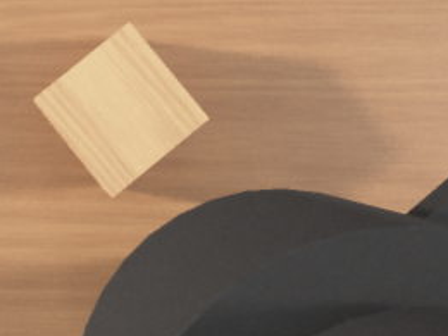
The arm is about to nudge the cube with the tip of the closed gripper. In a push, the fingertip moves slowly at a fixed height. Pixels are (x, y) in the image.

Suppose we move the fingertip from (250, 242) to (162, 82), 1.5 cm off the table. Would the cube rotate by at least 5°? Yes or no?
Yes
